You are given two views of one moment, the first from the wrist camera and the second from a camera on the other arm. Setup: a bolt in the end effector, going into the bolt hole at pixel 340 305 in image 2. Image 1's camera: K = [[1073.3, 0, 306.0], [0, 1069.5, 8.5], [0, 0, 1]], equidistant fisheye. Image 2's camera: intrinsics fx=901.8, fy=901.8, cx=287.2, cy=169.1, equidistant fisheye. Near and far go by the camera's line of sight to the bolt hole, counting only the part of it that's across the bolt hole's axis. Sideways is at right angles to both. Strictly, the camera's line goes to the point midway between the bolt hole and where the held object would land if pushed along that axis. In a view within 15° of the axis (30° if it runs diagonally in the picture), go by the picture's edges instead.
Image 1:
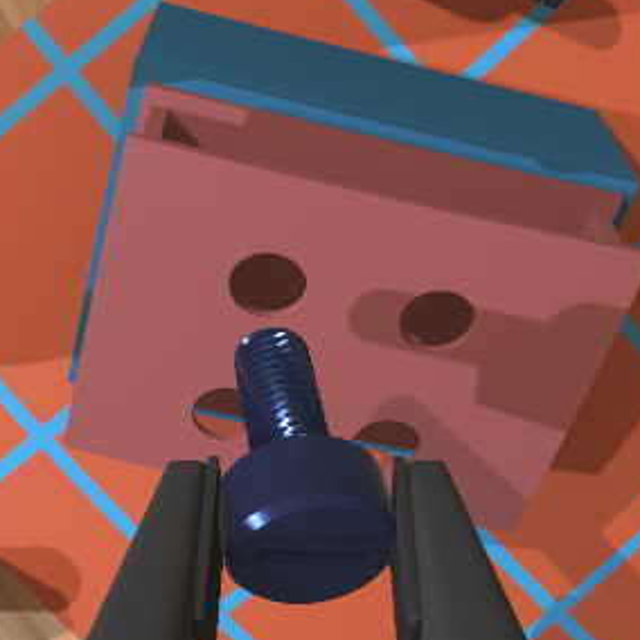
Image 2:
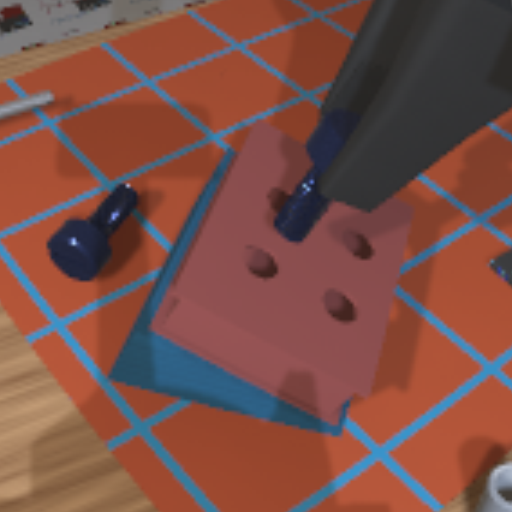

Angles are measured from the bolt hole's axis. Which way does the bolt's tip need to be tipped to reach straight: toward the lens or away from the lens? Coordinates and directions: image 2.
Away from the lens, by 10°.

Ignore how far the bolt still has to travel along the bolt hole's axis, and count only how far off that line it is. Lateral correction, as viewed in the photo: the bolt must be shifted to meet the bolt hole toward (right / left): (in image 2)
Right

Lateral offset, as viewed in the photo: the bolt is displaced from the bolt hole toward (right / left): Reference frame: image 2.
Left

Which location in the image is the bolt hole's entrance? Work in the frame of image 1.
[227, 415]

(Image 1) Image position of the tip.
[270, 354]

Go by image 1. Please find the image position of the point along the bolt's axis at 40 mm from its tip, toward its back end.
[312, 547]

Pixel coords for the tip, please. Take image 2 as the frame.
[289, 229]

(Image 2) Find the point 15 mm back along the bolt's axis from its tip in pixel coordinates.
[313, 196]

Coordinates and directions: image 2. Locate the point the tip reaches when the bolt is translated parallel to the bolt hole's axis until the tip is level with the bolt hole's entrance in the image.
[265, 260]

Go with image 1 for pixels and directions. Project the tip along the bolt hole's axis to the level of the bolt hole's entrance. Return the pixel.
[274, 293]

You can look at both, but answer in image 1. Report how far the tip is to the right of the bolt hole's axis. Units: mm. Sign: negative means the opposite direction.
6.4

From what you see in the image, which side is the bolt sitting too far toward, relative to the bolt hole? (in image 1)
The right
